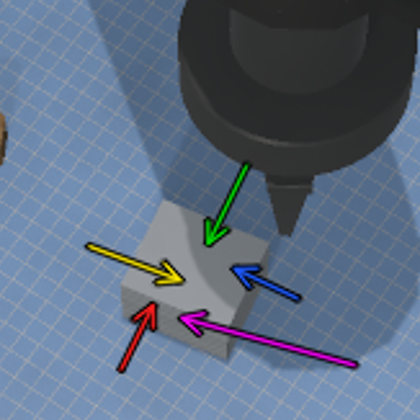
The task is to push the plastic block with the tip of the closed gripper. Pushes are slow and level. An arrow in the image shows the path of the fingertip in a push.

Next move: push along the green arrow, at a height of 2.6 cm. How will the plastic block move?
It slides along with almost no turn.

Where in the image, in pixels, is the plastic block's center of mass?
(195, 279)

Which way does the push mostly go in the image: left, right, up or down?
down

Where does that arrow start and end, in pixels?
From (246, 165) to (208, 243)
